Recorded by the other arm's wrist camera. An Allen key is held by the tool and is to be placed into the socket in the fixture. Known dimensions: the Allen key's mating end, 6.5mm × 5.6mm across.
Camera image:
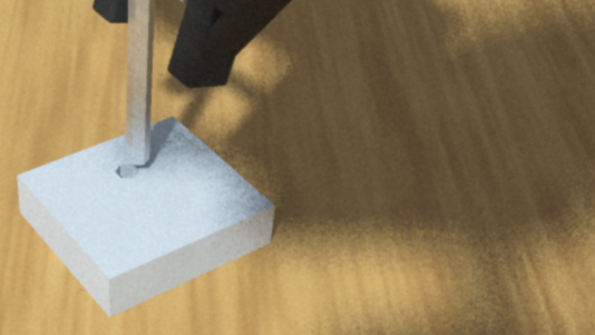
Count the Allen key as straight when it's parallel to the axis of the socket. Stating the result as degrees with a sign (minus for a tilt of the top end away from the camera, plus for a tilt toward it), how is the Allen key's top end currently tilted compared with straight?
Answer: -2°
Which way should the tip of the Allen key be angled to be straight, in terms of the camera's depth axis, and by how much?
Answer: Away from the camera, 2°
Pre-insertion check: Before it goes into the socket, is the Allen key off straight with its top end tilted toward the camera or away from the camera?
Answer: Its top end is tilted 2° away from the camera.
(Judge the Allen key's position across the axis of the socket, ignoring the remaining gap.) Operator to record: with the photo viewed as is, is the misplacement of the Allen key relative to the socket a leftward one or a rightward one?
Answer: Rightward
